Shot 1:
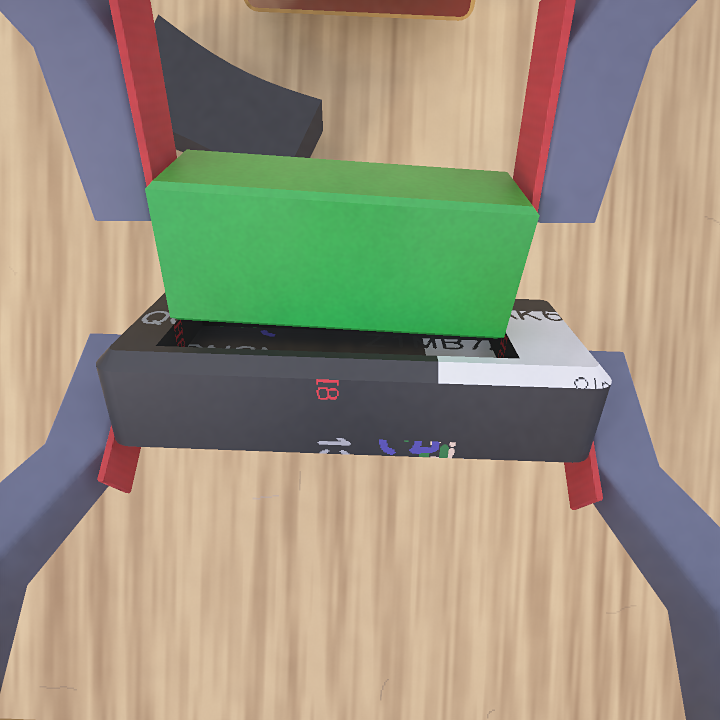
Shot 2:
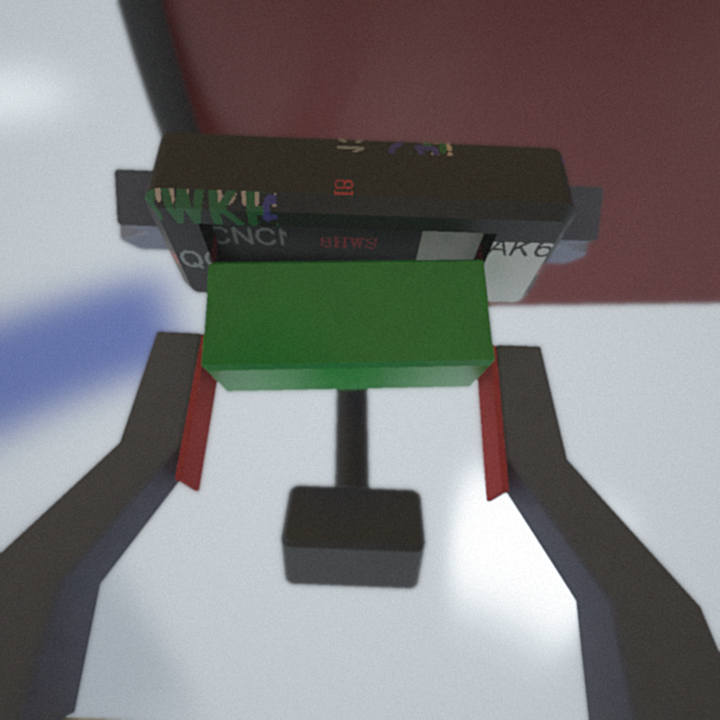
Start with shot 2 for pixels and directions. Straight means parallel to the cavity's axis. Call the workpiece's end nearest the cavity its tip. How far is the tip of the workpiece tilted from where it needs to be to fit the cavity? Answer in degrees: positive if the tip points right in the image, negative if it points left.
-2°
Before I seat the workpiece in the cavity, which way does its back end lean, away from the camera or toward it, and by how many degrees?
Away from the camera, by 8 degrees.
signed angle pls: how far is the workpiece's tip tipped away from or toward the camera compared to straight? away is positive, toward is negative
-8°
